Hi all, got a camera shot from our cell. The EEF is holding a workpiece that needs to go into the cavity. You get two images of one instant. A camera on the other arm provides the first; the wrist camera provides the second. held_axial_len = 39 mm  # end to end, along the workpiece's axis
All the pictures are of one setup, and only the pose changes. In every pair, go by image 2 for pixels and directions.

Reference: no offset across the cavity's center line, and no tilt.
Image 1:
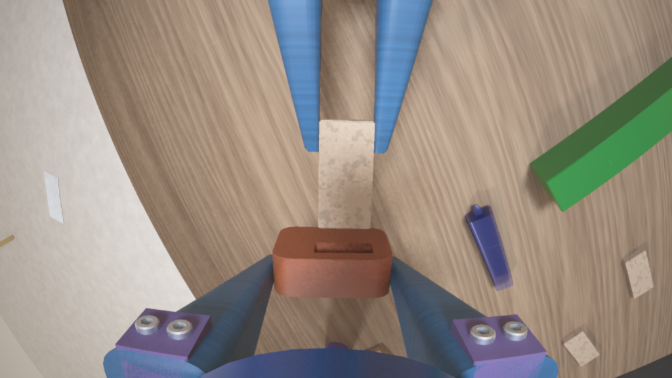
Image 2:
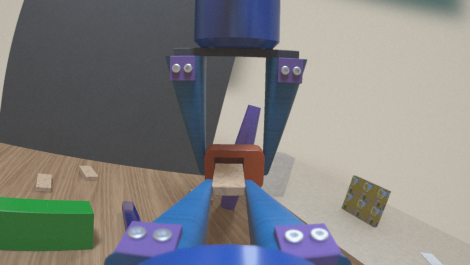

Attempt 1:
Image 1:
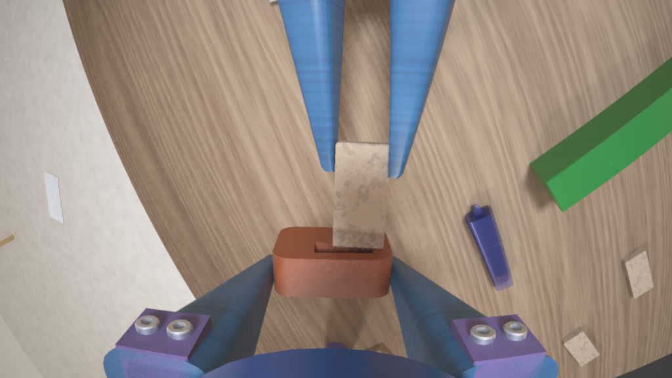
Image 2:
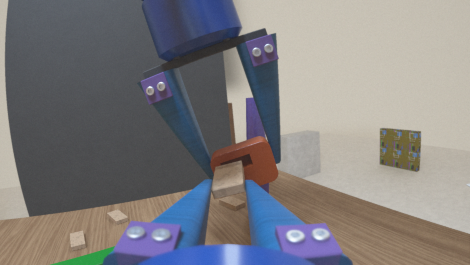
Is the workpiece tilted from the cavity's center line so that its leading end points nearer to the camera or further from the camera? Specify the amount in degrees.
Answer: 0.2° nearer
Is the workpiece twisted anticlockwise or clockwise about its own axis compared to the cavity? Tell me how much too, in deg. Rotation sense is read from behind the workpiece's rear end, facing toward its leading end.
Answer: 4.0° clockwise
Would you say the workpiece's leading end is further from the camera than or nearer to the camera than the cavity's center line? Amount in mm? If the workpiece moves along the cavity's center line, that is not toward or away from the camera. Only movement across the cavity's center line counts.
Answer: 1.8 mm further
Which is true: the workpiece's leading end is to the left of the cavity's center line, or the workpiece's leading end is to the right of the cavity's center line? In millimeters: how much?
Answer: 5.2 mm left
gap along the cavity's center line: 1.0 mm
